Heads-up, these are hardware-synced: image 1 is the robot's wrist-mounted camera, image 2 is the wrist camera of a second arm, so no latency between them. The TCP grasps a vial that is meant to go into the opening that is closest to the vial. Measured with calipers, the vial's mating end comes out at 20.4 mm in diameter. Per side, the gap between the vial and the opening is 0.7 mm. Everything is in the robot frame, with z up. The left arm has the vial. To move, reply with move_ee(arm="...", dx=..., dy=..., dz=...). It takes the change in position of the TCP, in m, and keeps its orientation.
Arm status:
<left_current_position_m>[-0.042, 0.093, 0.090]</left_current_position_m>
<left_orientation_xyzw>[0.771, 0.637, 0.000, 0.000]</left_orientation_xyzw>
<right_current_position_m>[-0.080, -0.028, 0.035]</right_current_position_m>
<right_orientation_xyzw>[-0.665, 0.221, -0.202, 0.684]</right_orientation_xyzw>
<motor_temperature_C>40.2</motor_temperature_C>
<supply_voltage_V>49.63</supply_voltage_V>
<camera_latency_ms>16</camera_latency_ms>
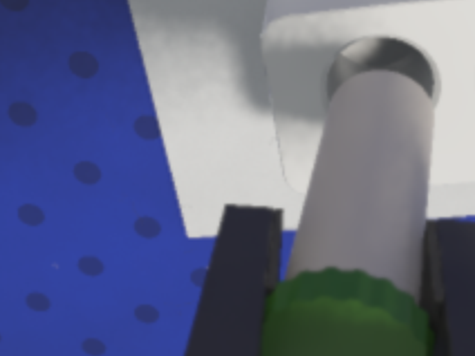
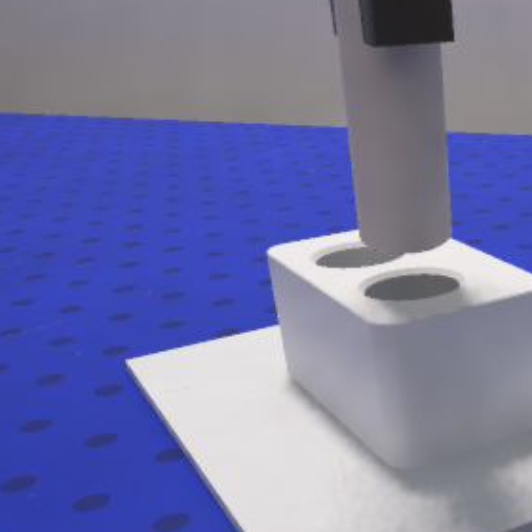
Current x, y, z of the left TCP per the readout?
[-0.042, 0.093, 0.090]
